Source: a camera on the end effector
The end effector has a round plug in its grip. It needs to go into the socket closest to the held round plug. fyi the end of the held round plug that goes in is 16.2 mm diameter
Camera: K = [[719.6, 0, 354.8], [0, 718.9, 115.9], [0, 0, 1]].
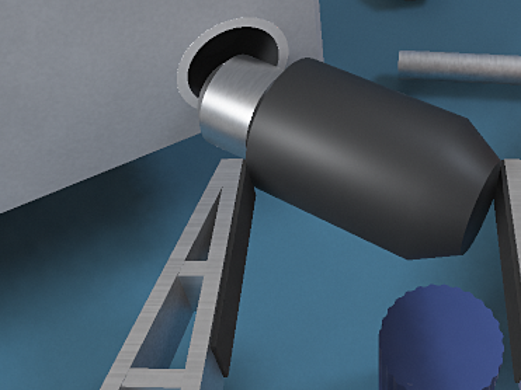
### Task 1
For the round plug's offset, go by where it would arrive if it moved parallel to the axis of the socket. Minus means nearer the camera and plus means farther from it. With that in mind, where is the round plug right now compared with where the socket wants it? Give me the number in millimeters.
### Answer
+0.7 mm
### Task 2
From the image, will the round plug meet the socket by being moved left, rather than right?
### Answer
No
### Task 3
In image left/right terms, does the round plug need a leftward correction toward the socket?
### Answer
No
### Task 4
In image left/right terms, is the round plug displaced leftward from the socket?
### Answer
Yes
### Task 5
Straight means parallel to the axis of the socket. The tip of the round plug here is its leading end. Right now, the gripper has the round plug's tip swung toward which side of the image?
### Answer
Left
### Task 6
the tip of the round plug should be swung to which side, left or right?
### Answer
right
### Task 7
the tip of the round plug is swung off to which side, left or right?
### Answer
left
